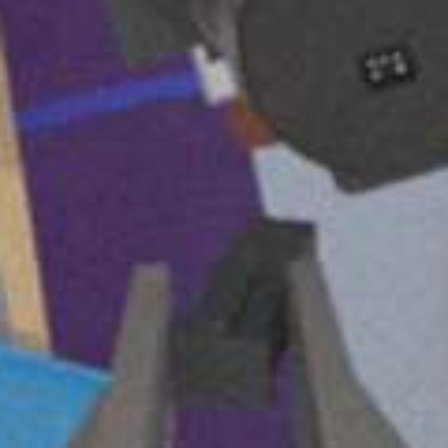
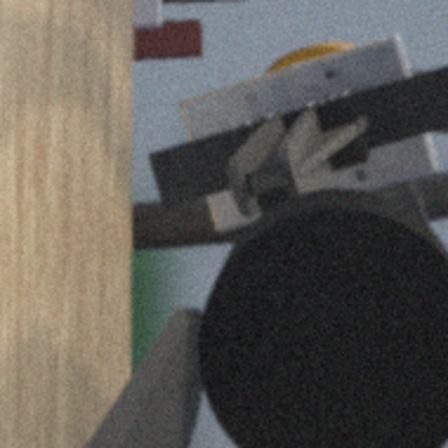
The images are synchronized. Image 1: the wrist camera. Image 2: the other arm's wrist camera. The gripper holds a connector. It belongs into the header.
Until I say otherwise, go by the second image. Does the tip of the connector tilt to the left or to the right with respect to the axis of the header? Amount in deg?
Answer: right, 11°
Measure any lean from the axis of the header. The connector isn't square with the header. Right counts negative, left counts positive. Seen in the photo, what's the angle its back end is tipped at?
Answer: 11°
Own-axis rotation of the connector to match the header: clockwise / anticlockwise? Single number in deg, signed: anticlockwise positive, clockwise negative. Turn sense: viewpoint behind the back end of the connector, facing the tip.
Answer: 16
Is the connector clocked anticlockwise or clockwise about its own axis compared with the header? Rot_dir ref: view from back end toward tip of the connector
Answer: clockwise
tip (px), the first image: (281, 242)
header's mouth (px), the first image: (387, 68)
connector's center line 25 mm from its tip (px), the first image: (226, 351)
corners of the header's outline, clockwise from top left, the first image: (354, 57), (407, 41), (420, 79), (367, 95)
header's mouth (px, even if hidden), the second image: (347, 287)
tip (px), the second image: (275, 201)
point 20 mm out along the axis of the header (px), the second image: (345, 252)
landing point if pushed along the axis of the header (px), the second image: (250, 277)
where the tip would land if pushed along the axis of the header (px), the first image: (291, 108)
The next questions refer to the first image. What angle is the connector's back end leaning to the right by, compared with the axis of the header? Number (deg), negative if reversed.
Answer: -11
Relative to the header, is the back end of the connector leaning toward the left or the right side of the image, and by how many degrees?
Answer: Toward the left side, 11 degrees
